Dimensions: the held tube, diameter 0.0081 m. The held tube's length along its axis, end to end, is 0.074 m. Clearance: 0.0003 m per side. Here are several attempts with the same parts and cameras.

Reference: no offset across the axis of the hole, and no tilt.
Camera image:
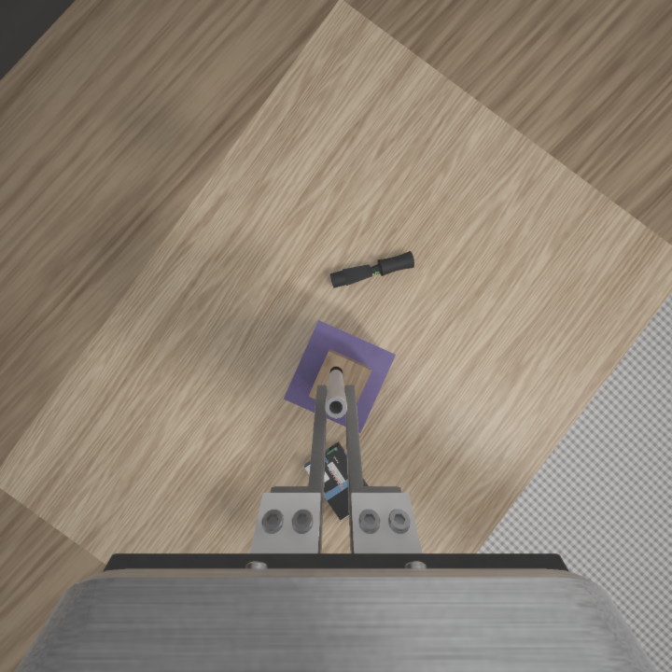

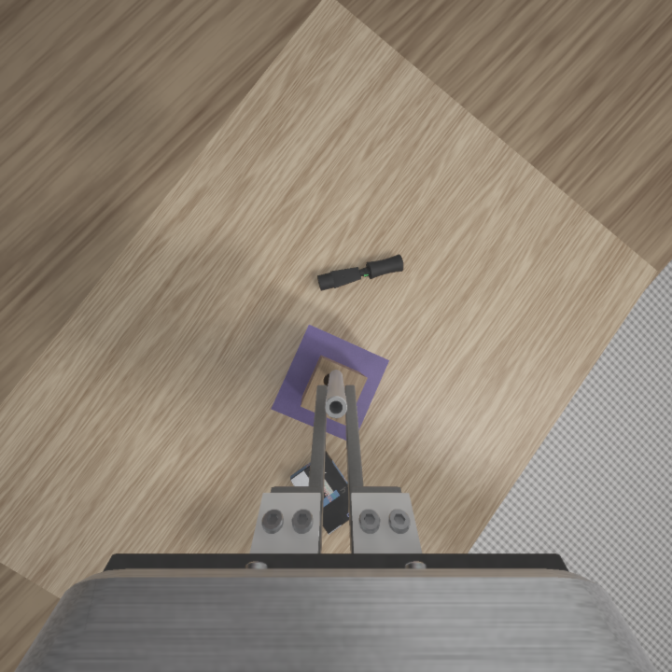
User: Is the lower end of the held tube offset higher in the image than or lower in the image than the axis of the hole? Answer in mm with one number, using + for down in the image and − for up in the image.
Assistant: -3
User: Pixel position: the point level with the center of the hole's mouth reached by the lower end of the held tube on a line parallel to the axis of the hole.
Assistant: [335, 375]
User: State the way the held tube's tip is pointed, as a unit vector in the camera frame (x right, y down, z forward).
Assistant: [0.00, -0.01, 1.00]

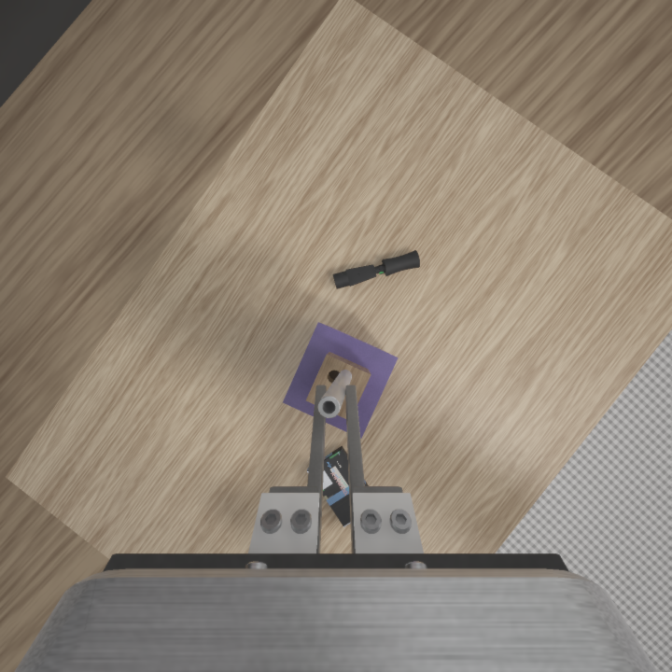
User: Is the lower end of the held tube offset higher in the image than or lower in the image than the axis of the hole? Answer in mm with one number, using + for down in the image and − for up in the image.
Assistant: -2
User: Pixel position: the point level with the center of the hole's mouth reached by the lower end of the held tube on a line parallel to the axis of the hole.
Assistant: [345, 374]
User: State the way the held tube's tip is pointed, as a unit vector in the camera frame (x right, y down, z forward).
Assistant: [0.11, -0.01, 0.99]
